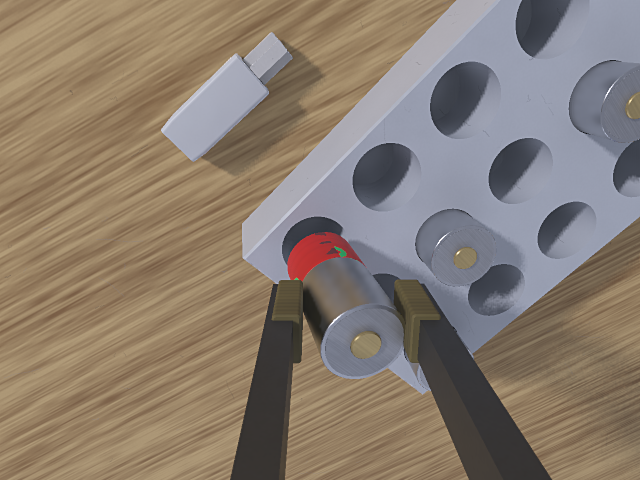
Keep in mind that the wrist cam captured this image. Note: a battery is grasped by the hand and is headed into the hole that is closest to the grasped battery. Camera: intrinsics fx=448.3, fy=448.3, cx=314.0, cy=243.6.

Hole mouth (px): [315, 248]
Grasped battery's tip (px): [320, 263]
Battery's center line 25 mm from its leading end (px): [339, 297]
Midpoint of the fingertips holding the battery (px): [348, 300]
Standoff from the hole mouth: 8.1 mm
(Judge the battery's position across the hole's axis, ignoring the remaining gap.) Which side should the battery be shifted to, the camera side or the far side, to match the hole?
The camera side, 2.6 mm.
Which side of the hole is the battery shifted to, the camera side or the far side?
The far side, 2.6 mm.
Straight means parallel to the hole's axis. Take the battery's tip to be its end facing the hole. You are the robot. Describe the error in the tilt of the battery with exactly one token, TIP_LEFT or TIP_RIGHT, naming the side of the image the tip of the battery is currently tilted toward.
TIP_LEFT
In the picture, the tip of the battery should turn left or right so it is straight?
right
